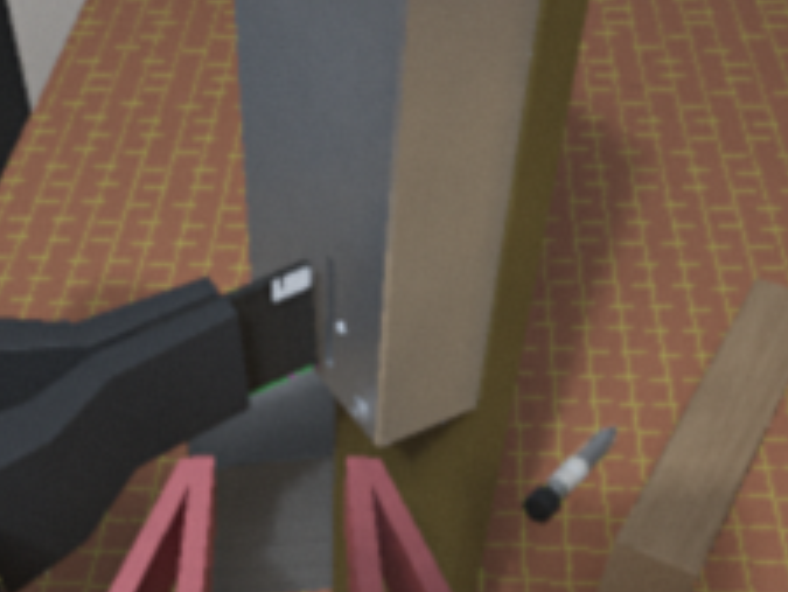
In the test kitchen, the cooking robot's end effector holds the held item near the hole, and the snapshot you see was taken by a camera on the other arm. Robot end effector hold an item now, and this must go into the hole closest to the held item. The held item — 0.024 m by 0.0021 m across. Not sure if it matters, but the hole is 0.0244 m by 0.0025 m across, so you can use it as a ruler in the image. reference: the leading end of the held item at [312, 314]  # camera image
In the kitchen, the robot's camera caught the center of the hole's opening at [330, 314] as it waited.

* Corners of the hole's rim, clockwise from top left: [327, 254], [334, 262], [332, 369], [326, 361]
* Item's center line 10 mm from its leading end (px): [263, 336]
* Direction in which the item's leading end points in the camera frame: [0.87, -0.43, 0.23]
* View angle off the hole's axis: 67°
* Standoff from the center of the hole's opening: 3.3 mm
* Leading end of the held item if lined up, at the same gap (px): [314, 320]
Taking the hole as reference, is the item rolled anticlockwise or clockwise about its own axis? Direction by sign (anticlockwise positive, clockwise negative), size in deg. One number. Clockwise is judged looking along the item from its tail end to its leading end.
-1
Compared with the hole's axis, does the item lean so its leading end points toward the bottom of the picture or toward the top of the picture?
Up
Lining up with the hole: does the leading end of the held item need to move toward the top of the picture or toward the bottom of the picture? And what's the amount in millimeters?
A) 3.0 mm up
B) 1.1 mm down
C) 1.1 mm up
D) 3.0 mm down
B
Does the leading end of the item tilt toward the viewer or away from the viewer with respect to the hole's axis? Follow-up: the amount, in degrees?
2° toward
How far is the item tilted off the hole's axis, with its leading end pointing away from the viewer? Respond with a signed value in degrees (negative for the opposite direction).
-2
